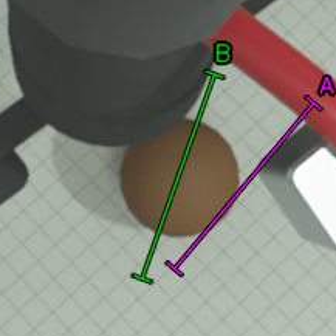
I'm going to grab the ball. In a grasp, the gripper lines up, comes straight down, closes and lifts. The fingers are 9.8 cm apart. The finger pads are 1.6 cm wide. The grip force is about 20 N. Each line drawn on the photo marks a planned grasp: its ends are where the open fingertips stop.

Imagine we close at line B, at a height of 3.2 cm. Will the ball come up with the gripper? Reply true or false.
true
